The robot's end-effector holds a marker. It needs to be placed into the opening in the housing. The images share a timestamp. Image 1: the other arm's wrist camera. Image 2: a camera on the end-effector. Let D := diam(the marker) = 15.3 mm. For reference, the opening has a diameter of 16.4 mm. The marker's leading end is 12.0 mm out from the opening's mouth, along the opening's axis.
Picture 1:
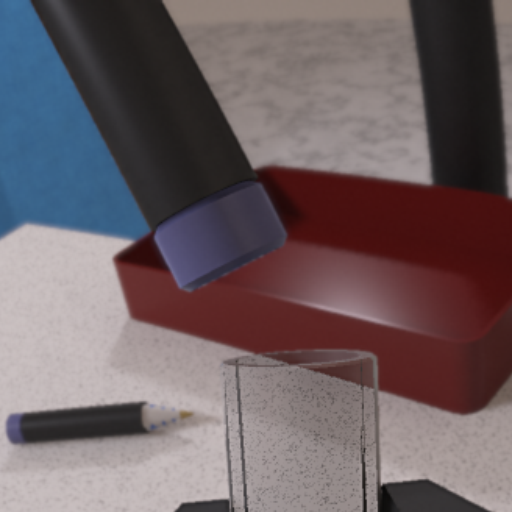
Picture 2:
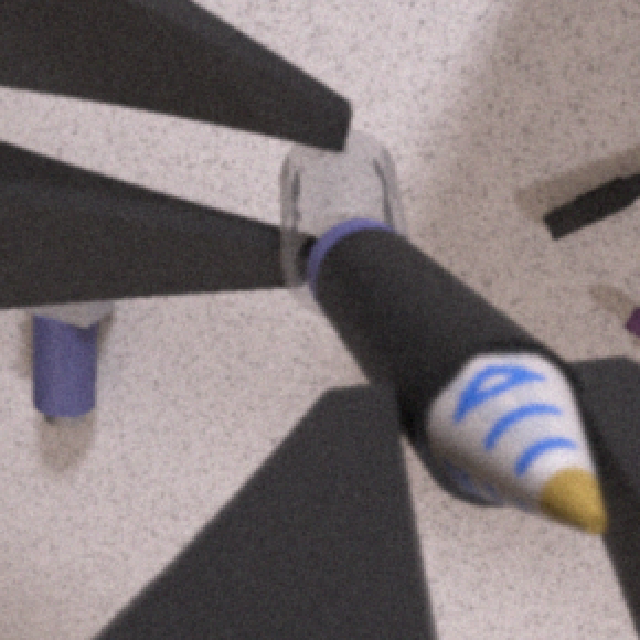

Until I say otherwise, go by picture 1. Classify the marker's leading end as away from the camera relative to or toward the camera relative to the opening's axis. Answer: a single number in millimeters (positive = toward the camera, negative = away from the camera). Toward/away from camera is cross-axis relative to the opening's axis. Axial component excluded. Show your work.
Picture 1: leading end at [237, 268], opening at [298, 357]
Picture 2: leading end at [359, 270], opening at [347, 267]
Let g be the gap along the axis, d the offset away from picture 1's camera, and s the offset to the right in picture 1
s ≈ -7.1 mm
In picture 1 it looks 11.8 mm out along the axis: 1.0 g + 0.1 d = 11.8
In picture 2 it looks 1.6 mm across the axis (right is positive): 0.92 d - 0.4 s = 1.6
Solving: g = 11.9 mm, d = -1.3 mm
Final answer: 1.3

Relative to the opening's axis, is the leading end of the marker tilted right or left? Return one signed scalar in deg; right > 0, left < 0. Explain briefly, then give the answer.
Leading end at [237, 268]
30 mm back along its center line: [131, 66]
If it were straight, that would be at [220, 41]
The difference has a component of 90.3 px left
At about 7.78 px/mm, that's 90.3 / 7.78 = 11.6 mm
Its rear end leans asin(11.6 / 30) = 23° that way, so its leading end points right
Final answer: 23
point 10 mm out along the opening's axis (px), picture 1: [293, 280]
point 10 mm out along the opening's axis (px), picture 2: [351, 303]
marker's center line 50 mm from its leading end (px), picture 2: [445, 363]
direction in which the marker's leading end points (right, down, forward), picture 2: [-0.17, -0.24, 0.96]
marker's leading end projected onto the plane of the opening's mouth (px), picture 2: [353, 227]
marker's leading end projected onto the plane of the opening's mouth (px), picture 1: [243, 361]
